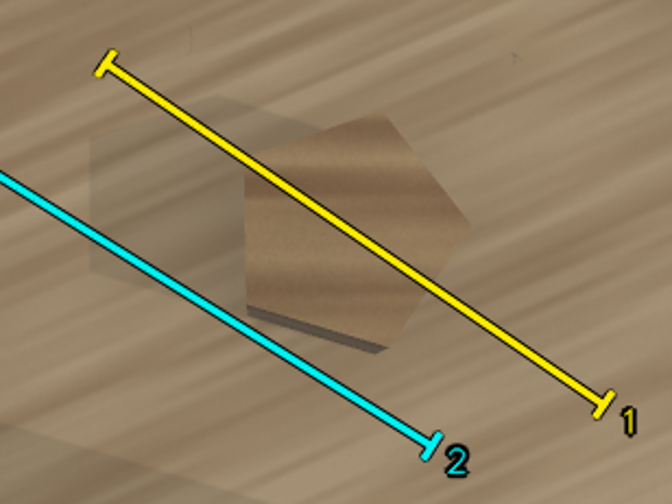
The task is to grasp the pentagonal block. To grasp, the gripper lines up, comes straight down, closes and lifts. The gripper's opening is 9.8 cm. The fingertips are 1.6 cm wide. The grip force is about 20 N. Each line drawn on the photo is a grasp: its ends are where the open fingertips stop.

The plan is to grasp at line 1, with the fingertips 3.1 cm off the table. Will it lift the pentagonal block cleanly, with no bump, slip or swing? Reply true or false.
false
